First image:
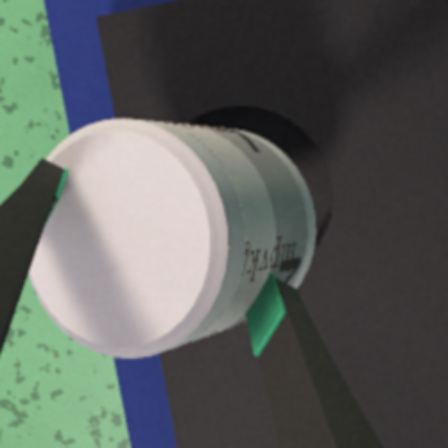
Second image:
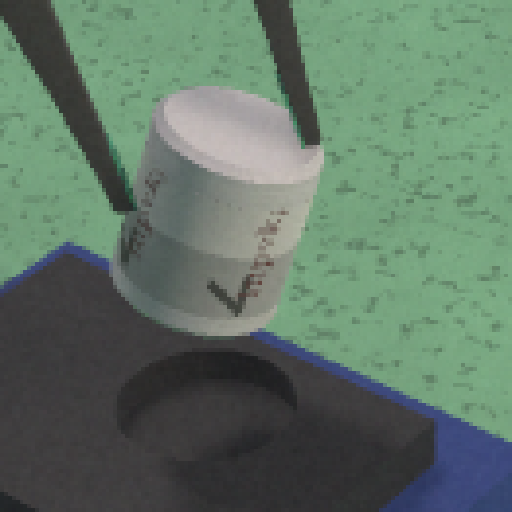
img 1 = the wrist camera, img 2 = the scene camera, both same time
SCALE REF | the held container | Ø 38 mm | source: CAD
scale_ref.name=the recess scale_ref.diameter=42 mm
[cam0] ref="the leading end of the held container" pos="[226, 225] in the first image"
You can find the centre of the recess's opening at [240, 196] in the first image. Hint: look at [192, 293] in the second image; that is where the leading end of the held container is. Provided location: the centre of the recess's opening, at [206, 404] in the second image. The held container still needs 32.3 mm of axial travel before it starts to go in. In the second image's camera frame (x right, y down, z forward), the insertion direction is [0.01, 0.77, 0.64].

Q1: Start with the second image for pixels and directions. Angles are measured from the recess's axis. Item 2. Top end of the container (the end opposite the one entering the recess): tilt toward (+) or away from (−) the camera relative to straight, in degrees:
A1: -3°
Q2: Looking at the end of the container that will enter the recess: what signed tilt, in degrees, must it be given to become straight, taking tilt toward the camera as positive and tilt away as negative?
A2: -3°
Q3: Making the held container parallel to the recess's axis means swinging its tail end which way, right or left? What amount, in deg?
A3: left, 19°
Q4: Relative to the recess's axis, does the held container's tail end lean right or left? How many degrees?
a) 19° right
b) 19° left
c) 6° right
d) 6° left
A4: a
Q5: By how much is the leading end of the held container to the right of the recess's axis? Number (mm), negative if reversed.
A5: -1
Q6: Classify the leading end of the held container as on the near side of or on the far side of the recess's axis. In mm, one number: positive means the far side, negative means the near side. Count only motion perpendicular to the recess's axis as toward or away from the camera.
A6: -1
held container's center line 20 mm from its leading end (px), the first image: [179, 231]
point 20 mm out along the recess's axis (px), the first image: [228, 214]
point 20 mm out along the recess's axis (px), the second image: [199, 334]
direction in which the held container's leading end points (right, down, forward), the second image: [-0.30, 0.79, 0.54]
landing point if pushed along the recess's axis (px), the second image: [202, 407]
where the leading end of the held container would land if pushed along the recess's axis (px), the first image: [246, 195]
